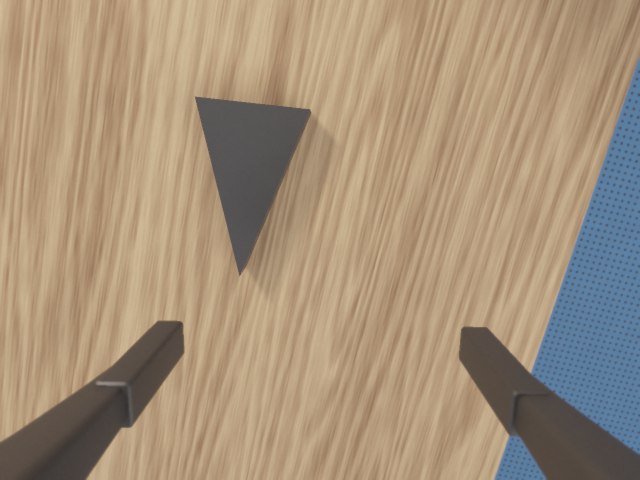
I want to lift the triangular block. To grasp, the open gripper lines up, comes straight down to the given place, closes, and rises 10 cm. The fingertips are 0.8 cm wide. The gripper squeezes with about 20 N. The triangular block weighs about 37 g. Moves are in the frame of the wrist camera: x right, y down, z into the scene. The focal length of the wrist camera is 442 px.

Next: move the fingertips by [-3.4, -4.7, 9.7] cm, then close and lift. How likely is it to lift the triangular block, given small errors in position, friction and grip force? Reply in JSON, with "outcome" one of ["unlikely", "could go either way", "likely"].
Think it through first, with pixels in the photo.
Open fingertips: [176, 205] and [333, 208]
Their height above the table: 0.7 cm
Way in: clear.
The fingers overlap it by 1.1 cm from their tips.
Width at the pads: 2.4 cm
Once gripped, the pads press on it about 20° from head-on.
Weight: about 37 g
Center of mass: [251, 163], 2.2 cm horizontally from the middle of where it's gripped
The pads can hold that.
Answer: {"outcome": "likely"}

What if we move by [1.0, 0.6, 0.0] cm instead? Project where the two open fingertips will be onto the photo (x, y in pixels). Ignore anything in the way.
[216, 358] and [491, 364]

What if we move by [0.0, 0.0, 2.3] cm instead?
[204, 323] and [438, 327]

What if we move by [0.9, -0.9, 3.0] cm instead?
[234, 294] and [458, 298]
